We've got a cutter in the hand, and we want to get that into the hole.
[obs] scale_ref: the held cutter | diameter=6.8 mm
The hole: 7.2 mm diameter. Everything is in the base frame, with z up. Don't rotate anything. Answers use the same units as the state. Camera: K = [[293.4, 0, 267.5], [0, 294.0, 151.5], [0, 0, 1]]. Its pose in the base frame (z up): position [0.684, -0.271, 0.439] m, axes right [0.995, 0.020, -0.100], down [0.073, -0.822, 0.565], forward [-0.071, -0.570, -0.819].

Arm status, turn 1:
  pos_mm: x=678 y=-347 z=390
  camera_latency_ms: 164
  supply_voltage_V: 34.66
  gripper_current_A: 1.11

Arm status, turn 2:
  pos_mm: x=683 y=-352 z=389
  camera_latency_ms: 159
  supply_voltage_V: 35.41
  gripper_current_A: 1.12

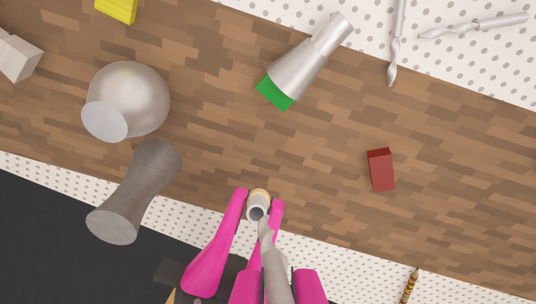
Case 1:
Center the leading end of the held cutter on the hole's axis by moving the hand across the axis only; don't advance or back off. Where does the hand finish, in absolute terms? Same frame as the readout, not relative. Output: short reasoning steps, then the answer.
Now at x=683 y=-352 z=389
Move by x=-4 y=-1 z=1
x: 683 - 4 = 679
y: -352 - 1 = -353
z: 389 + 1 = 390
Answer: x=679 y=-353 z=390
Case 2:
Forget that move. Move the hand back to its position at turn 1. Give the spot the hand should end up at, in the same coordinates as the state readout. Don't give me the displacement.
x=678 y=-347 z=390
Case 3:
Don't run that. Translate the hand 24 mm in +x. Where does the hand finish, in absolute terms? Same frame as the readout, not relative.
x=707 y=-352 z=389
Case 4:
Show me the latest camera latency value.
159 ms
